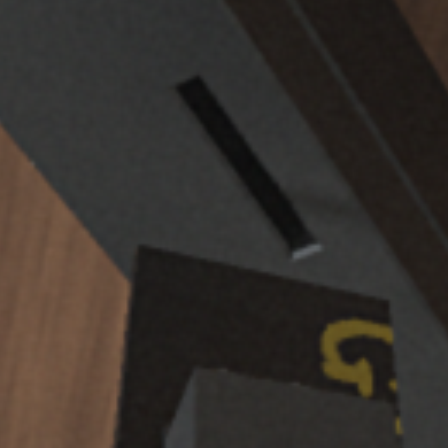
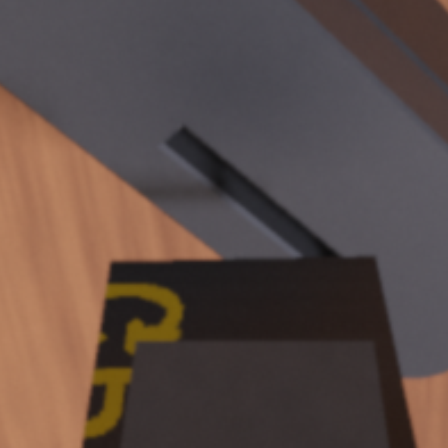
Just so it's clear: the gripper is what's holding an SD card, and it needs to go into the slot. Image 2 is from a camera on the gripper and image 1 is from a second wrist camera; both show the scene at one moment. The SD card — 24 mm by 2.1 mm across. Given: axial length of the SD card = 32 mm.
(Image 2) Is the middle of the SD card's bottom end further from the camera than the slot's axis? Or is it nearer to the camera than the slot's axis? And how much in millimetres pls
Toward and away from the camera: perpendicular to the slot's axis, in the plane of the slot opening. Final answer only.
nearer, 2 mm

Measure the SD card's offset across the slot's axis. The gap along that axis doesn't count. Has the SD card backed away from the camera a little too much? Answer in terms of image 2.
No

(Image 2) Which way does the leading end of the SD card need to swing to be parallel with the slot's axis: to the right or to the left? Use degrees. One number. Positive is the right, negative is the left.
1

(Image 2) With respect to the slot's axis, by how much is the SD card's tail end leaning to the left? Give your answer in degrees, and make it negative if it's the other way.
-1

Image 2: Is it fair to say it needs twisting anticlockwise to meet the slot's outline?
No

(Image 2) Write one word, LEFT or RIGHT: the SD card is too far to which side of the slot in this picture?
LEFT

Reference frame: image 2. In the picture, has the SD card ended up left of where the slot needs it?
Yes

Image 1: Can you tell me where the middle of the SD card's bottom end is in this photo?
(261, 278)

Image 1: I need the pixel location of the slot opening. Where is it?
(248, 171)

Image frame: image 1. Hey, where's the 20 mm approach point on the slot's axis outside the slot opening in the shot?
(249, 329)

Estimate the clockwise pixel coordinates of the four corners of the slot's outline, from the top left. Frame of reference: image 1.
(173, 89), (199, 79), (317, 246), (293, 256)

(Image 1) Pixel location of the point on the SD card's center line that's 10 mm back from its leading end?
(261, 364)

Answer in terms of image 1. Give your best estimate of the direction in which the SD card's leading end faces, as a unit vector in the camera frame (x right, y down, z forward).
[0.02, -0.54, 0.84]

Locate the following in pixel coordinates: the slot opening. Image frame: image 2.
(261, 209)

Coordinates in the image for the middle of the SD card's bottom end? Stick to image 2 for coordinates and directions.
(243, 266)

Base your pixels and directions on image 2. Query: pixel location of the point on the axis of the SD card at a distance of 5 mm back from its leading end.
(244, 302)

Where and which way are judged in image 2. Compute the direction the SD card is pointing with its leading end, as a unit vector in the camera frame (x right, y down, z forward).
[-0.03, -0.49, 0.87]

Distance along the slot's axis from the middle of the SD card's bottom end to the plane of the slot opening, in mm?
12 mm

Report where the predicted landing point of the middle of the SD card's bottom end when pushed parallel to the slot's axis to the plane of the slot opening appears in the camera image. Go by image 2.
(243, 193)

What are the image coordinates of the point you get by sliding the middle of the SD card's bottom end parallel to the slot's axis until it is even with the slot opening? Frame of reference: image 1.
(260, 190)
